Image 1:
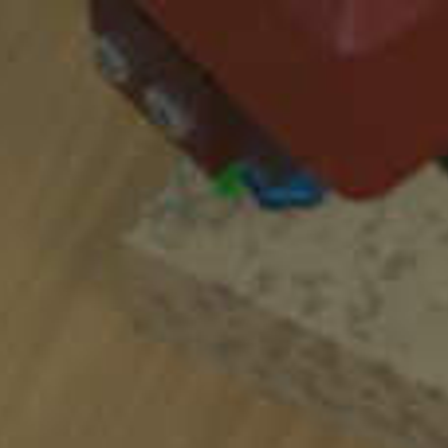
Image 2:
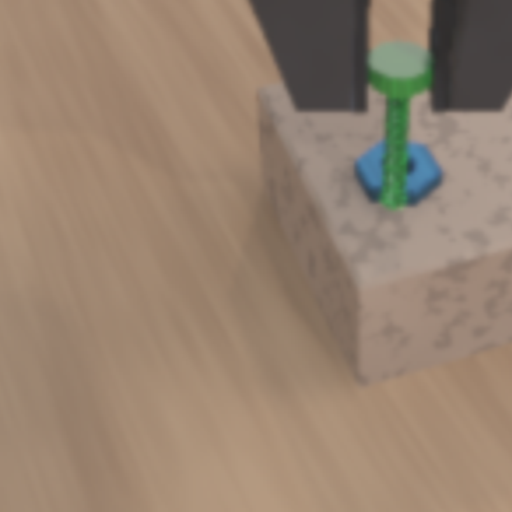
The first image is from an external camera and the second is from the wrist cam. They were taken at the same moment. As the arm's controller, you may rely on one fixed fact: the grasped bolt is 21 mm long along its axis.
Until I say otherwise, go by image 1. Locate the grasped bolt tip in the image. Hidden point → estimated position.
(228, 188)
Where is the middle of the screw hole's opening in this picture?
(287, 156)
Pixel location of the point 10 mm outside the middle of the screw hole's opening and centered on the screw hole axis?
(283, 103)
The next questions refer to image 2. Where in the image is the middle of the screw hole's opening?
(398, 164)
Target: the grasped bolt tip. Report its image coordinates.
(392, 202)
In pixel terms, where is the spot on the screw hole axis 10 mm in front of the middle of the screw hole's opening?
(400, 100)
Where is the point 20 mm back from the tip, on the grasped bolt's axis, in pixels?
(399, 68)
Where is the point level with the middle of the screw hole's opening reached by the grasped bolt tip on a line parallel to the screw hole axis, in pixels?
(392, 203)
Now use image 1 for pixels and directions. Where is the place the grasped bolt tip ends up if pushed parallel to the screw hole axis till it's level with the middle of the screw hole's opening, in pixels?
(228, 189)
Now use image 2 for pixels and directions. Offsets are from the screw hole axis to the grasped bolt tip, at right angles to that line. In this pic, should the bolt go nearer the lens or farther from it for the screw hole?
Farther
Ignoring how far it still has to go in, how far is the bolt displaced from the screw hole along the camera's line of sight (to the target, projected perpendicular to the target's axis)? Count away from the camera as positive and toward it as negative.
-7.4 mm
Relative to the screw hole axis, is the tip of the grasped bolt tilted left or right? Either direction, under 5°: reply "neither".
neither
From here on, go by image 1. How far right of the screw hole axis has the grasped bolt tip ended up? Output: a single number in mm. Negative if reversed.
-6.5
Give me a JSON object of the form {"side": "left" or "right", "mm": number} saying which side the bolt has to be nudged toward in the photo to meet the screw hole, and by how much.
{"side": "right", "mm": 6.5}
